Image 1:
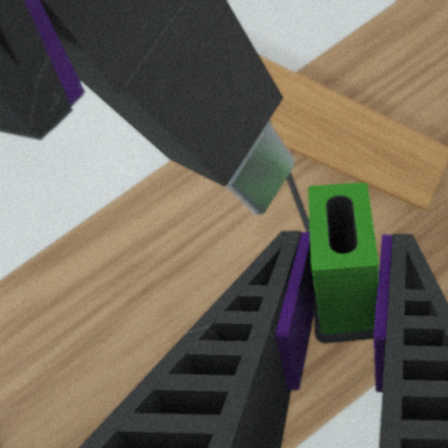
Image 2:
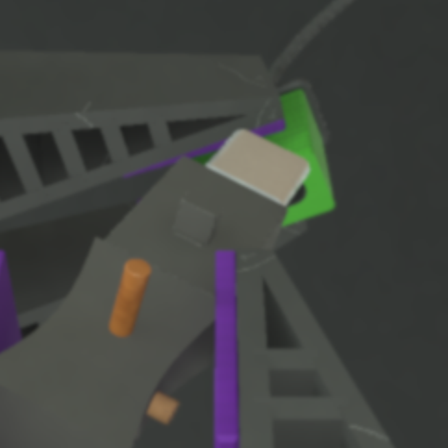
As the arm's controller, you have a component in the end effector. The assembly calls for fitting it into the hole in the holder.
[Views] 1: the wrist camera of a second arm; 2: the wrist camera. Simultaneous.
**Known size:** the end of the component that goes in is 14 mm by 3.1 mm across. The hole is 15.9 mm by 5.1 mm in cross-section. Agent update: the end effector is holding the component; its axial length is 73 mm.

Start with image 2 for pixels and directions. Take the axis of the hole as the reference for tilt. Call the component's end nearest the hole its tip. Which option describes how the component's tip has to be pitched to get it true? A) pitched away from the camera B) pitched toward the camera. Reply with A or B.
B
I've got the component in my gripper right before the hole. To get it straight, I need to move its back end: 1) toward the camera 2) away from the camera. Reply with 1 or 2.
2
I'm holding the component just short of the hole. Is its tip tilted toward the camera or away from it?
Away from the camera.
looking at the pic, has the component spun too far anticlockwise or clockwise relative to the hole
clockwise
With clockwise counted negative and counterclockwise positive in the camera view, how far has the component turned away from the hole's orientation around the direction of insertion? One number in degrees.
-38.3°
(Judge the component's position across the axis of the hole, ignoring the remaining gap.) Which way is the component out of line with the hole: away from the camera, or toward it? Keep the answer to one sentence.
It is out of line toward the camera.
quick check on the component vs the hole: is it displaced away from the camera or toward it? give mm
toward the camera, 14 mm
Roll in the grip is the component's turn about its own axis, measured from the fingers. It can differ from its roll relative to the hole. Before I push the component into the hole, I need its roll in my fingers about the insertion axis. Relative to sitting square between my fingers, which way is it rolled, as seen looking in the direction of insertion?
Clockwise
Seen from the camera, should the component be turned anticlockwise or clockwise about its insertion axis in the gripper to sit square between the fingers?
Anticlockwise
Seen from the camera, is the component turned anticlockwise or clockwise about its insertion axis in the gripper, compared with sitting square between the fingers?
Clockwise
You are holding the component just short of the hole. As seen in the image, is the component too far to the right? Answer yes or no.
Yes
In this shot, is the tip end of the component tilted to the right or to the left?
It's tilted to the right.
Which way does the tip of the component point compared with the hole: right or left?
Right
